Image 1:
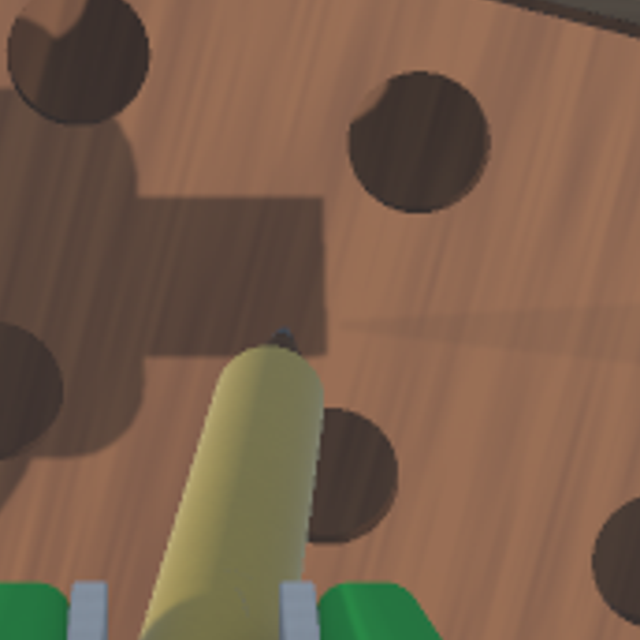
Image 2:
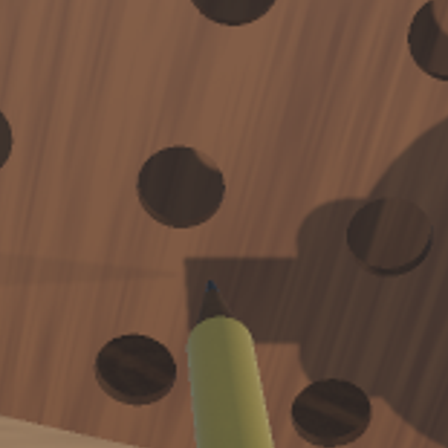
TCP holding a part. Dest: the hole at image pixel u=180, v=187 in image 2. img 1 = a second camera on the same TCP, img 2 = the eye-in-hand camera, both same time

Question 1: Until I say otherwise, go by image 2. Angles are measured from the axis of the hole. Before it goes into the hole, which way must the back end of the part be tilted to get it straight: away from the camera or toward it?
The back end must be tilted 3° away from the camera.
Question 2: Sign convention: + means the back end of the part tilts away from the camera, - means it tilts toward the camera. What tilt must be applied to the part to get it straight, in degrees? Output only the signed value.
+3
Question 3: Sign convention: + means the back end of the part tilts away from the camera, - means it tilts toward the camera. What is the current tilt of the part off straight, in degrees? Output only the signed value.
-3
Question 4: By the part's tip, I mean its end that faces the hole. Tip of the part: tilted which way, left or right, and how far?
5° to the left
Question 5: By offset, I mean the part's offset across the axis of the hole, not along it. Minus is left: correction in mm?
-7 mm
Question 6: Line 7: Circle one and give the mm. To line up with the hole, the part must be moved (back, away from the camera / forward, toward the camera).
Forward, toward the camera, 16 mm
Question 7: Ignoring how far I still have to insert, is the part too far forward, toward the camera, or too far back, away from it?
It's too far back.
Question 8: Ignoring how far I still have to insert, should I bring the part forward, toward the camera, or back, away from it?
I should bring it forward.
